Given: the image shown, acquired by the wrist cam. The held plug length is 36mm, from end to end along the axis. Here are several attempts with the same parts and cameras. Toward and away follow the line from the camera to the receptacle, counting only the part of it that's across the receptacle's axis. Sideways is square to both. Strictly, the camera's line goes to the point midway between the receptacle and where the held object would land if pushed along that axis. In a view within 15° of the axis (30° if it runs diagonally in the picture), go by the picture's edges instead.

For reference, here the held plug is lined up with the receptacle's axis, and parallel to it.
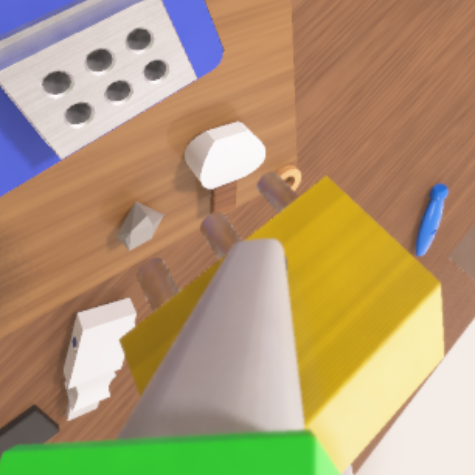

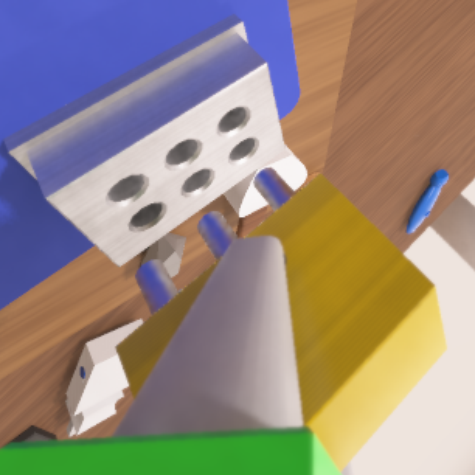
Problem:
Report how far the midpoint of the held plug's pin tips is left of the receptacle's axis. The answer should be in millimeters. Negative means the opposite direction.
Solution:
2.3
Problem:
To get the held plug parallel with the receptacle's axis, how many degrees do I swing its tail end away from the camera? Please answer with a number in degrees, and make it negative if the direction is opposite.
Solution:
10
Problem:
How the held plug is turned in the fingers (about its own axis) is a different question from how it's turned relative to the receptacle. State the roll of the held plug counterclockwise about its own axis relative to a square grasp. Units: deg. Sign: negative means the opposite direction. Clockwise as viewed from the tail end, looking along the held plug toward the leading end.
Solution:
5
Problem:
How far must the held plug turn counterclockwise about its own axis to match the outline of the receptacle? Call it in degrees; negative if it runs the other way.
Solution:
-5
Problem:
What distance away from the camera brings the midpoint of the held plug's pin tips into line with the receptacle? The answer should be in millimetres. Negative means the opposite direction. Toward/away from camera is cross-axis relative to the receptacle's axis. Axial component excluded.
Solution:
2.4
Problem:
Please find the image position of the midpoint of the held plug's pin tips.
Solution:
[222, 237]

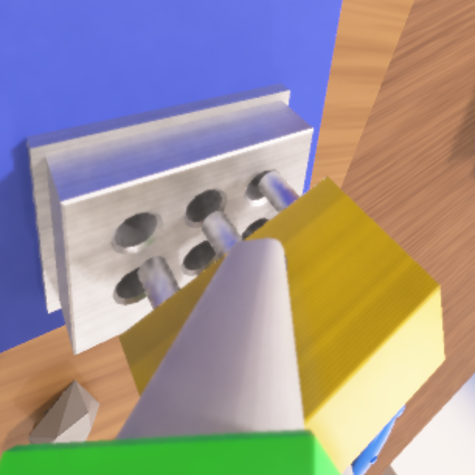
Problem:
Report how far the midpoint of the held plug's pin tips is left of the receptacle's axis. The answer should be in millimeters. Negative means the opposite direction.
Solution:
-2.3
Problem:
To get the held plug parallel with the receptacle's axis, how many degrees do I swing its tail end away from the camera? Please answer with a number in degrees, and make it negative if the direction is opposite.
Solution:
0
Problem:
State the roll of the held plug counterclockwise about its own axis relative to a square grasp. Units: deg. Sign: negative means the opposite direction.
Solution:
0
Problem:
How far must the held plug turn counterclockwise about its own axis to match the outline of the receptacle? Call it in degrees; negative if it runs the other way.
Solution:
-24
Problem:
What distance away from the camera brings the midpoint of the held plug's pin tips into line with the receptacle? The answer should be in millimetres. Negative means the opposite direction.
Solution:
-2.1
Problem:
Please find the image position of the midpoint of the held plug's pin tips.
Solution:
[224, 240]

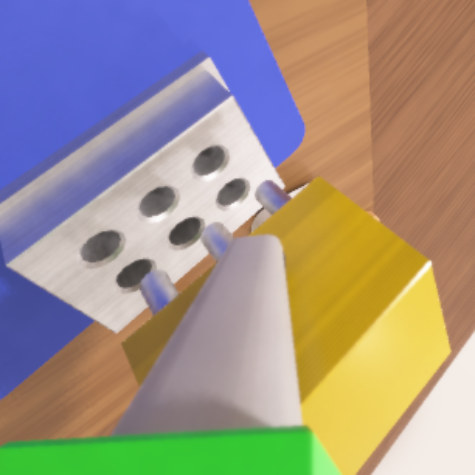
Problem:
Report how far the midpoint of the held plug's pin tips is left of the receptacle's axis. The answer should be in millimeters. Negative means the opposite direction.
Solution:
-4.4
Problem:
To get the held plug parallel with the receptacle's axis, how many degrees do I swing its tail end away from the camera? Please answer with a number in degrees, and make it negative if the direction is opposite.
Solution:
7
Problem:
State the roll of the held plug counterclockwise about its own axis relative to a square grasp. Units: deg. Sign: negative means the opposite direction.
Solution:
0
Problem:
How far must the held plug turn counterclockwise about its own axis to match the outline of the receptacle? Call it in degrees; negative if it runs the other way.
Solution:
6
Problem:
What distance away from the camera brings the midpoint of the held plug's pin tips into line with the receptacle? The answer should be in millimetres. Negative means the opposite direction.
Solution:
-2.1
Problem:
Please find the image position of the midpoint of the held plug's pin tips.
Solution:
[224, 253]

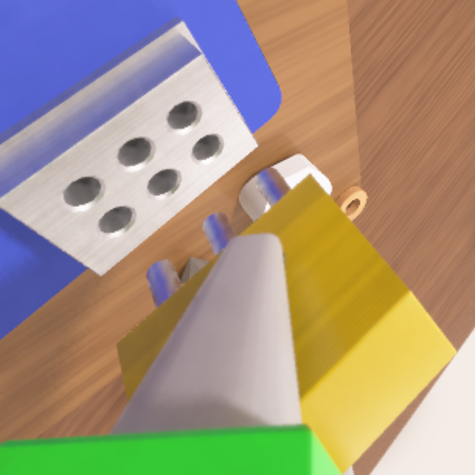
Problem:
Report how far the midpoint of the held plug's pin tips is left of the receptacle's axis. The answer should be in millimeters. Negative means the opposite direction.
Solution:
-5.5
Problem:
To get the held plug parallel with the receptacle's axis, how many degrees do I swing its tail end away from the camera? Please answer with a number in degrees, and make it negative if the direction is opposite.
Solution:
5
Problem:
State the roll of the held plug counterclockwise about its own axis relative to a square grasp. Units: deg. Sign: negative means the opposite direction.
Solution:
13
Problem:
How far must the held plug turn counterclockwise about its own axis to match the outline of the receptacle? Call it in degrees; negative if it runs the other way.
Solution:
-6
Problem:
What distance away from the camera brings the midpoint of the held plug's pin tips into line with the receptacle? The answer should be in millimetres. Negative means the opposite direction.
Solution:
-3.2
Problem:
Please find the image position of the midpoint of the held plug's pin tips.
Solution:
[232, 237]

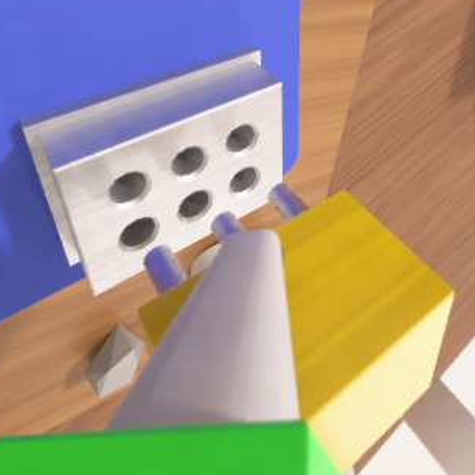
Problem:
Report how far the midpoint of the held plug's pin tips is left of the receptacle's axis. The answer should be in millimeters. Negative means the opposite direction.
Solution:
1.5
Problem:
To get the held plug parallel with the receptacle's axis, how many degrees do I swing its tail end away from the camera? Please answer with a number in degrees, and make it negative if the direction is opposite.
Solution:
0
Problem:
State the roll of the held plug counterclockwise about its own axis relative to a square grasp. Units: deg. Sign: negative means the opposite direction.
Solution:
-16
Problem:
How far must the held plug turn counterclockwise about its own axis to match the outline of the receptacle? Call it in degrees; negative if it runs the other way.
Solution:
0
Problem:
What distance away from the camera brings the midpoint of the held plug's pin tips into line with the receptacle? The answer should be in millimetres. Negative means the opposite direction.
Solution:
-2.0
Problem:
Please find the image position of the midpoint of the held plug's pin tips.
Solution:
[224, 244]

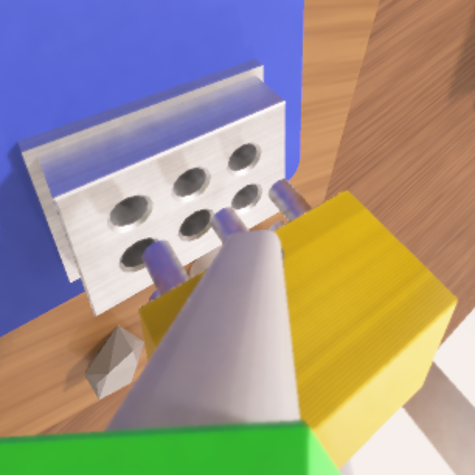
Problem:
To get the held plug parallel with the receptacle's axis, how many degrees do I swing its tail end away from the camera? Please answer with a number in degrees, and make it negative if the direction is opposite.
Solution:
-2
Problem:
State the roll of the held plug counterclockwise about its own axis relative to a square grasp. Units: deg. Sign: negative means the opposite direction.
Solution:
-17
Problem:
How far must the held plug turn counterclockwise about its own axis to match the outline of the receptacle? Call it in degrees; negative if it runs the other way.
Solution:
2
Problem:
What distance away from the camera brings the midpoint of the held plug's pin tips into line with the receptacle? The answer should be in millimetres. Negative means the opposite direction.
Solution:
2.4
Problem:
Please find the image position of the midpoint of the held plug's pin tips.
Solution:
[222, 239]

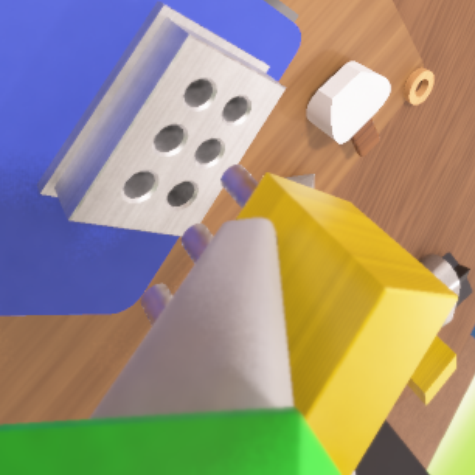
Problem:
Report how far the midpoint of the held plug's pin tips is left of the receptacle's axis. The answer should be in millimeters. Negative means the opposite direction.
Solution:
7.1
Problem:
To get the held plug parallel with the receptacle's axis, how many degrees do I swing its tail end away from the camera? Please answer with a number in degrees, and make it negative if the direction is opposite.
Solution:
0
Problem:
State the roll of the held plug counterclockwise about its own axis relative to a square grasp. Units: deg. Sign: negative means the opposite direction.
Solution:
30
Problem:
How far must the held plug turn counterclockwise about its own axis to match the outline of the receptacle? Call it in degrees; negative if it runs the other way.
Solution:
1
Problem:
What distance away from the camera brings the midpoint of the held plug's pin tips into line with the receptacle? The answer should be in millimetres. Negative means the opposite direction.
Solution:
2.9
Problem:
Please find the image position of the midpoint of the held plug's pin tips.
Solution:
[218, 239]
